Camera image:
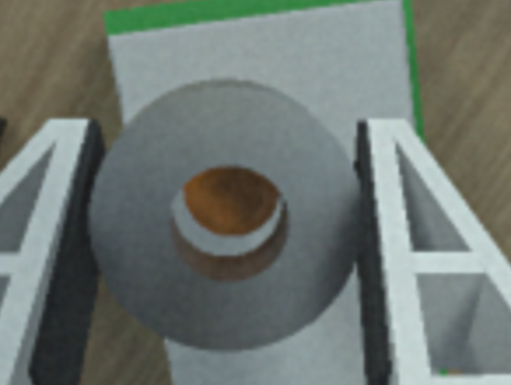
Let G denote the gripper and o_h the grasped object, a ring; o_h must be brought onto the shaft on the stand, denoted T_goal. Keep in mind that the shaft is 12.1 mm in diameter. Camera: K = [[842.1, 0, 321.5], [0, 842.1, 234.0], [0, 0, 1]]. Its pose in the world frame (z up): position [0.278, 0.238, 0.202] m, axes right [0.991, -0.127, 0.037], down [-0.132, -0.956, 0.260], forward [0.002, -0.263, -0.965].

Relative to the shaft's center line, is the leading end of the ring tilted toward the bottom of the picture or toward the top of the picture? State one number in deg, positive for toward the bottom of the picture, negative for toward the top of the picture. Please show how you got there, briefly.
Leading end at (227, 203)
10 mm back along its center line: (229, 225)
If it were straight, that would be at (220, 225)
The difference has a component of 0.1 px toward the bottom of the picture
At about 9.26 px/mm, that's 0.1 / 9.26 = 0.0 mm
Its tail end leans asin(0.0 / 10) = 0° that way
Answer: 0
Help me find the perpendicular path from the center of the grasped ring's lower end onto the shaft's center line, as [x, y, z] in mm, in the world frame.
[0.0, 0.0, 0.0]
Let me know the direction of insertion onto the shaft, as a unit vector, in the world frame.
[0.00, 0.00, -1.00]
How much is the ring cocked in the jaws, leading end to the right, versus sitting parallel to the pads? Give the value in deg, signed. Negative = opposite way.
-6
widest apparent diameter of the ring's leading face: 249 px
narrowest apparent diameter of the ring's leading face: 240 px
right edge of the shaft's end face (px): (263, 193)
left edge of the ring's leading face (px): (100, 207)
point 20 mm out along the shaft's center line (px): (216, 236)
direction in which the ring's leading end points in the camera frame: [-0.14, -0.26, 0.96]
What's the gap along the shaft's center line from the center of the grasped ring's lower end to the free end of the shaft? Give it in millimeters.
Unclear when looking along the axis: probably 1 to 12 mm. A look from the side would settle it.
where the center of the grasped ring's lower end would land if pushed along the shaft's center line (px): (230, 193)
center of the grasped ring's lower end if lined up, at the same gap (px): (227, 203)
